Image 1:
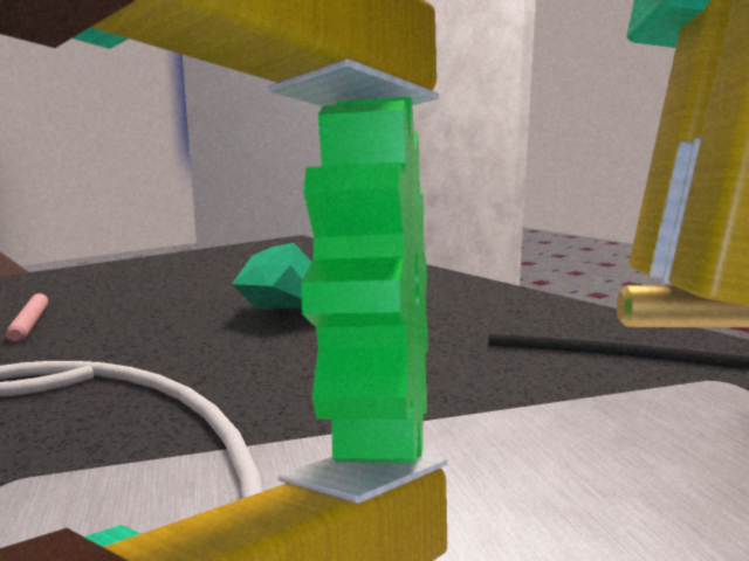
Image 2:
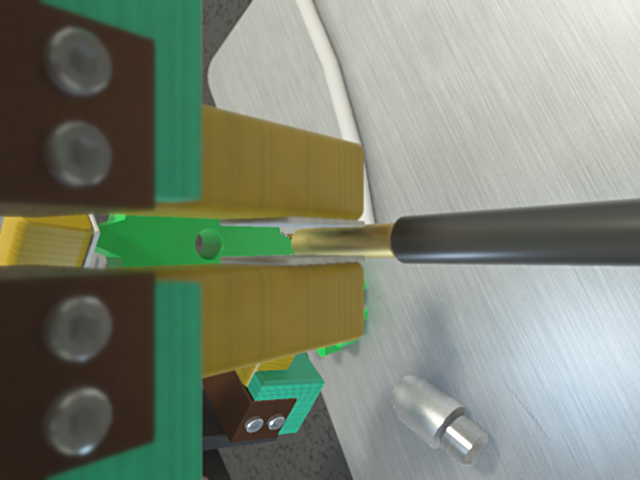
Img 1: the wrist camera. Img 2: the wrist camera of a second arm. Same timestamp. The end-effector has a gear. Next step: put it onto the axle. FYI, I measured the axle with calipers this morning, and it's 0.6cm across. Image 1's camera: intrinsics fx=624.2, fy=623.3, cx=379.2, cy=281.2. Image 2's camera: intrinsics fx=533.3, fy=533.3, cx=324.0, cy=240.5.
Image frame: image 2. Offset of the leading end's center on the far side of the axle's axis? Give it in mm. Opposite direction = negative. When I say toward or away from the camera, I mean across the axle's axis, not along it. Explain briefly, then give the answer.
Image 2: leading end at (209, 244), axle at (300, 243)
Image 1: leading end at (417, 279), axle at (620, 306)
Let g be the gap along the axis, d the offset away from image 2's camera, and s the offset downward in image 2
s ≈ -0.5 mm
In image 2 it looks 21.7 mm out along the axis: 0.63 g - 0.78 d = 21.7
In image 1 it looks 28.5 mm out along the axis: 0.97 g + 0.05 d - 0.25 s = 28.5
Solving: g = 29.5 mm, d = -4.0 mm
Answer: -4.0
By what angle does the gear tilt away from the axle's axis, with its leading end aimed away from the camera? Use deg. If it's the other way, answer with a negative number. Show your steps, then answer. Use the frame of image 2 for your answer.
Leading end at (209, 244)
10 mm back along its center line: (190, 244)
If it were straight, that would be at (189, 244)
The difference has a component of 1.0 px farther from the camera
At about 3.61 px/mm, that's 1.0 / 3.61 = 0.3 mm
Its tail end leans asin(0.3 / 10) = 2° that way, so its leading end points closer to the camera
Answer: -2
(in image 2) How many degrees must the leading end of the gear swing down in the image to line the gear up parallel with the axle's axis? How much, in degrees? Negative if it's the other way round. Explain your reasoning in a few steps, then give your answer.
Leading end at (209, 244)
10 mm back along its center line: (190, 244)
If it were straight, that would be at (189, 244)
The difference has a component of 0.7 px up in the image
At about 3.94 px/mm, that's 0.7 / 3.94 = 0.2 mm
Its tail end leans asin(0.2 / 10) = 1° that way, so its leading end points down in the image
Answer: -1
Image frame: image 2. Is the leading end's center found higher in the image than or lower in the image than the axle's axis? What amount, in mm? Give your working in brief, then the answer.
Leading end at (209, 244), axle at (300, 243)
Gap along the axis ≈ 29.5 mm
Pushed straight on, it lands at (284, 241)
Its miss has a component of 2.3 px up in the image
Scale that way ≈ 4.99 px/mm
Offset = 2.3 / 4.99 = 0.5 mm
Answer: 0.5 mm higher
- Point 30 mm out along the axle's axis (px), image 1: (414, 306)
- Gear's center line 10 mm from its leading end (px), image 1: (351, 281)
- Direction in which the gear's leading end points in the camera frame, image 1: [0.99, -0.03, -0.13]
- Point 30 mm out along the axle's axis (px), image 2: (223, 245)
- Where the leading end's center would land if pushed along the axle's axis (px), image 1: (620, 278)
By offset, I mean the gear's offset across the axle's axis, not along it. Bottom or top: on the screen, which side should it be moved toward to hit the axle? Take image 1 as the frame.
bottom
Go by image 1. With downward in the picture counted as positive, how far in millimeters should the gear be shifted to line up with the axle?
+4.0 mm
